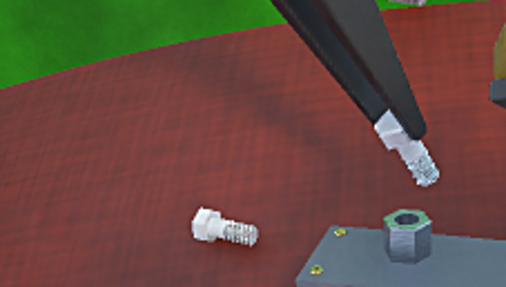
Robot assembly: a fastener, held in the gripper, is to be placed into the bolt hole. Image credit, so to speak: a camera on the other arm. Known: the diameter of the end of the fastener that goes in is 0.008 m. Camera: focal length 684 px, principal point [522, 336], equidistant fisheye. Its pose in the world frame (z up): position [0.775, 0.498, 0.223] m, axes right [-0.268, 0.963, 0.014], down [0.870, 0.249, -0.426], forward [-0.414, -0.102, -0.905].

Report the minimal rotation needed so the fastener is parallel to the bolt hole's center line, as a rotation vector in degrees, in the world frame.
[-14, -23, -9]

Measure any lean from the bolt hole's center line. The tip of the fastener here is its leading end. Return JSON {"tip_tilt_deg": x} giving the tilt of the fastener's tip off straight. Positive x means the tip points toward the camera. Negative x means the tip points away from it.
{"tip_tilt_deg": -17}

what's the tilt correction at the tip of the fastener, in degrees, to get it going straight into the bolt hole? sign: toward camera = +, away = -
+17°

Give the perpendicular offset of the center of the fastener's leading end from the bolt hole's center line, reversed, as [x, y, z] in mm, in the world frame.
[7.1, -4.8, 3.2]

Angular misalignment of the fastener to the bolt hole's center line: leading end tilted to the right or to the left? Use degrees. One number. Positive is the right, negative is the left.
24

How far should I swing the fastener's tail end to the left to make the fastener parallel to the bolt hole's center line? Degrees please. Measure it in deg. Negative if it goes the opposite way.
-24

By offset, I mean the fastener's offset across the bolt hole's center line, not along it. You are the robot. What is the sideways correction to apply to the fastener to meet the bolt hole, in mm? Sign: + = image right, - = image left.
-7.4 mm

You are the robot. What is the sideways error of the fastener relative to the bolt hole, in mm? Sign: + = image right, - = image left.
+7.4 mm

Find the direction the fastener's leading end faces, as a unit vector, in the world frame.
[0.03, 0.35, -0.94]

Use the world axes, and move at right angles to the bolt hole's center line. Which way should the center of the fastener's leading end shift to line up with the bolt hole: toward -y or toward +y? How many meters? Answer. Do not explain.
-y, 0.0048 m

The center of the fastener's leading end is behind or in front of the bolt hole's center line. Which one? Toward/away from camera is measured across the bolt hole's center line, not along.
behind

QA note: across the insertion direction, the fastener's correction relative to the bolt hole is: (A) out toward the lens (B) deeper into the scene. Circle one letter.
A

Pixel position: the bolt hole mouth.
[407, 219]

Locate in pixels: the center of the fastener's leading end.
[428, 177]

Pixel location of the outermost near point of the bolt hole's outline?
[407, 225]

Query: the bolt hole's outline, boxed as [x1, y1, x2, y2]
[394, 213, 419, 225]

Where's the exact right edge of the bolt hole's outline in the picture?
[419, 218]

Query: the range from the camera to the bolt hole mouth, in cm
22.9 cm

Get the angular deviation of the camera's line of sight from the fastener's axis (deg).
53 degrees

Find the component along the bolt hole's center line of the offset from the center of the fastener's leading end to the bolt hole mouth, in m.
0.0126 m

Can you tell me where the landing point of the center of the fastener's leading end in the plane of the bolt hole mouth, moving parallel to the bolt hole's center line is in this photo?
[428, 211]
